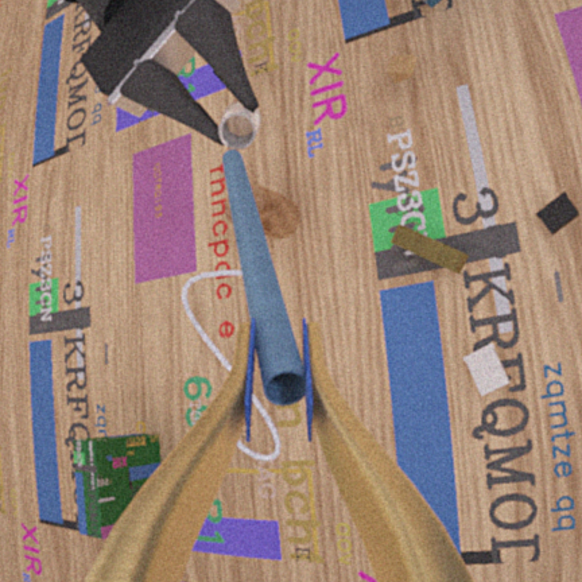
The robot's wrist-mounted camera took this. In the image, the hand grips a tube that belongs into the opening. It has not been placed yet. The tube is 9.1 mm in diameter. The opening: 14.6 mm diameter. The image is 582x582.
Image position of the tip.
(232, 159)
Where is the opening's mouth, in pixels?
(237, 131)
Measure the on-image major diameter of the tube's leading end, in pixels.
21
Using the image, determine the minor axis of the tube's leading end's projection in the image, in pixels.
20
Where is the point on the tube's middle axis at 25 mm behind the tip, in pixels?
(236, 176)
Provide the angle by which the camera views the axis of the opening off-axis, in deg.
10
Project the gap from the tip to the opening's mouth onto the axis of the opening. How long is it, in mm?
Can't tell exactly from nearly end-on: roughly 4 to 33 mm. A side view would help.
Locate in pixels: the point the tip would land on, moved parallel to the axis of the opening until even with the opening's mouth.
(233, 155)
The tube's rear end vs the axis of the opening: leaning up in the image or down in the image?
down
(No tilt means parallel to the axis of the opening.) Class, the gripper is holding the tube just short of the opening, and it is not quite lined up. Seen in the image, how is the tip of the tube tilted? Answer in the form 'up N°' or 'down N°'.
up 4°
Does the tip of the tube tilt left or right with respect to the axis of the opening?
left
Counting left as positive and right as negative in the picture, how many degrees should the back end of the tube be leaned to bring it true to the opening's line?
8°
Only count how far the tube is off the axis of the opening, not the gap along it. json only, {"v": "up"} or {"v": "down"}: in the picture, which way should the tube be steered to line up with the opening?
{"v": "up"}
